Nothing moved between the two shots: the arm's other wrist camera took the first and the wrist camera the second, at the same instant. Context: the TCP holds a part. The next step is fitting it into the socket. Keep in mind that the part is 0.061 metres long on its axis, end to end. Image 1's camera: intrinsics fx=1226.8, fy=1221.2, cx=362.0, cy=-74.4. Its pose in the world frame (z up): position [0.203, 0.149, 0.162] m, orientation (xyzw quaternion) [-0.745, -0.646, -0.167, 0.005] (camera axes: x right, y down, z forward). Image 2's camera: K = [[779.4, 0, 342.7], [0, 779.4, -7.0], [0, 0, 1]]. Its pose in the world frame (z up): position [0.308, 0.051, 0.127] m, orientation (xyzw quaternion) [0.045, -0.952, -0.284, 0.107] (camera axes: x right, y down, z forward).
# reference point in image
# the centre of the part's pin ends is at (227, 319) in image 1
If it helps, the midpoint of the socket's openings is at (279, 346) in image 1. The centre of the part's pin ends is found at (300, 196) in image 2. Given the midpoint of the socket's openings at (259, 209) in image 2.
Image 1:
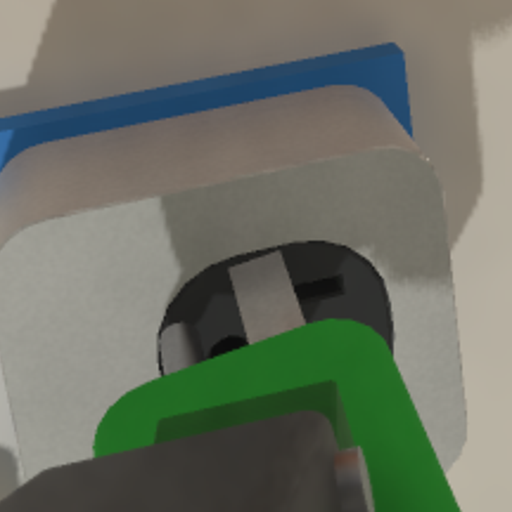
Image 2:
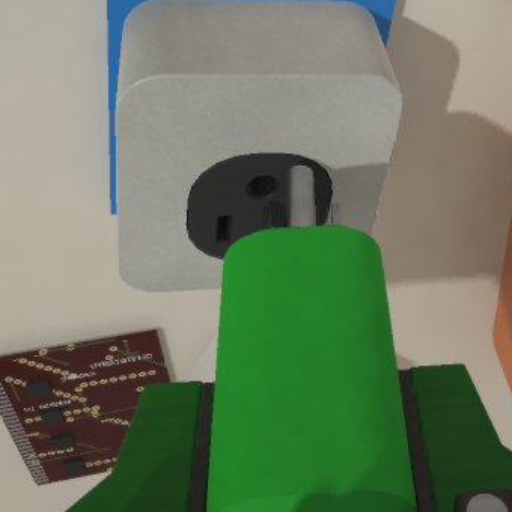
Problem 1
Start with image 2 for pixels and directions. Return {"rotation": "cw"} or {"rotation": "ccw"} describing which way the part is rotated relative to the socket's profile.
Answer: {"rotation": "ccw"}
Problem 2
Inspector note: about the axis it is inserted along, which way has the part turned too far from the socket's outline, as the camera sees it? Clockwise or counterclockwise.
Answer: counterclockwise
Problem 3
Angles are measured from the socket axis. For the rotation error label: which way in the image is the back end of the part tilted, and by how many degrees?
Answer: Left, 6°
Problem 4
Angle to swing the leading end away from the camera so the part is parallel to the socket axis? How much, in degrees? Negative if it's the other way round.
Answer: -2
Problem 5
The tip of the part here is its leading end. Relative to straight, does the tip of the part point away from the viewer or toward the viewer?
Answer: away
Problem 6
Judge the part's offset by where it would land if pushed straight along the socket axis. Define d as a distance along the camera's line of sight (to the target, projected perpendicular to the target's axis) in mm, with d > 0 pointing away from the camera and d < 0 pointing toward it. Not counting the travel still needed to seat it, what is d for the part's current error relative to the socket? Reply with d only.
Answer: -4
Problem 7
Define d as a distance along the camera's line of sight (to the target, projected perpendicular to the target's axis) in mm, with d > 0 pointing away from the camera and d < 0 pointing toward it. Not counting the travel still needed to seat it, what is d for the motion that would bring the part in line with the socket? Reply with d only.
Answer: 4
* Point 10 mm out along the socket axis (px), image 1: (295, 392)
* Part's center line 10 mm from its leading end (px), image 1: (241, 374)
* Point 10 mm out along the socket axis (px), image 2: (265, 253)
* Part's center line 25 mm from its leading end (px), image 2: (304, 317)
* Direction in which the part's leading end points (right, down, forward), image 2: [-0.07, -0.54, 0.84]
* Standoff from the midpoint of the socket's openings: 2 mm
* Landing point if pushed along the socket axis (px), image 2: (298, 186)
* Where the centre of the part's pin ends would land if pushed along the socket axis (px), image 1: (224, 309)
